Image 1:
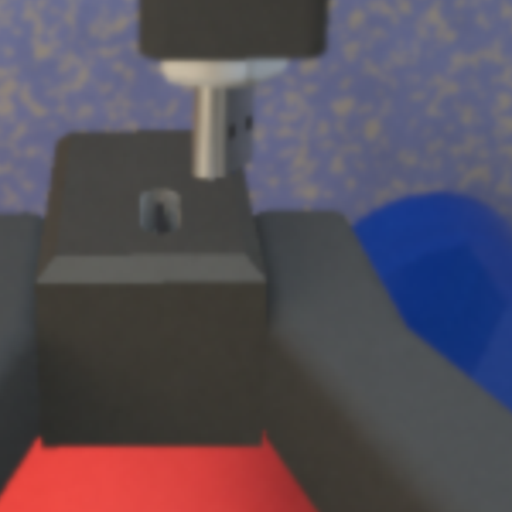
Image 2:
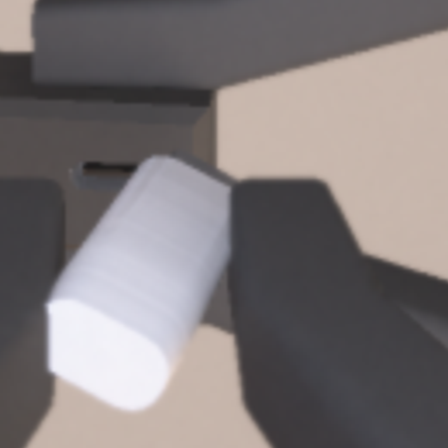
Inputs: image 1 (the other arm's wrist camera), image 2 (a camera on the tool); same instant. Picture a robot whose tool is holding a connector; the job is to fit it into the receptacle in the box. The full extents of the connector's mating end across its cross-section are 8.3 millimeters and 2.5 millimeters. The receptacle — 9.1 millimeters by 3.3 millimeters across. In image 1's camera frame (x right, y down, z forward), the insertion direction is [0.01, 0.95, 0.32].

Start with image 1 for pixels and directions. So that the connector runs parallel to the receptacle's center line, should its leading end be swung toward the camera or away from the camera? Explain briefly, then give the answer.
If it were straight, the connector would be seen about 68° from end-on
It's seen about 77° from end-on
Its tail end leans 77 - 68 = 9° away from the camera, so its leading end points toward the camera
=> away
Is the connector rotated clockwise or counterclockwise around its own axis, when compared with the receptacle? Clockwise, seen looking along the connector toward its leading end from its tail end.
clockwise
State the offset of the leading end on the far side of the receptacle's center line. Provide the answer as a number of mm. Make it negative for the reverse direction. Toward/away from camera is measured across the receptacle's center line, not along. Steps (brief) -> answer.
Image 1: leading end at x=223, y=169, receptacle at x=160, y=210
Image 2: leading end at x=206, y=174, receptacle at x=112, y=177
Let g be the gap along the axis, d the offset away from image 1's camera, and s the offset to the right in image 1
s ≈ 4.9 mm
In image 1 it looks 3.0 mm out along the axis: 0.92 g + 0.4 d - 0.01 s = 3.0
In image 2 it looks 8.8 mm across the axis (right is positive): -0.97 d - 0.25 s = 8.8
Solving: g = 7.8 mm, d = -10.3 mm
=> -10.3
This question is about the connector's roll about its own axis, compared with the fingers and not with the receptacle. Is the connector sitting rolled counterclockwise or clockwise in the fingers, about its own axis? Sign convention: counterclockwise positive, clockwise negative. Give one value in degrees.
-24
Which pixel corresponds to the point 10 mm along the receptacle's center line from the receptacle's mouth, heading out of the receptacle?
x=160, y=95
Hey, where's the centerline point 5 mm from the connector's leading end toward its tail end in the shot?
x=225, y=102
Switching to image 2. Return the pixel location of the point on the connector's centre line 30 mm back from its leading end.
x=120, y=317
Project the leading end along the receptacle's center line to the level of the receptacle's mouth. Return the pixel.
x=212, y=143
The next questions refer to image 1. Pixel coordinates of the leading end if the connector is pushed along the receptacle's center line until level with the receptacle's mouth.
x=222, y=265
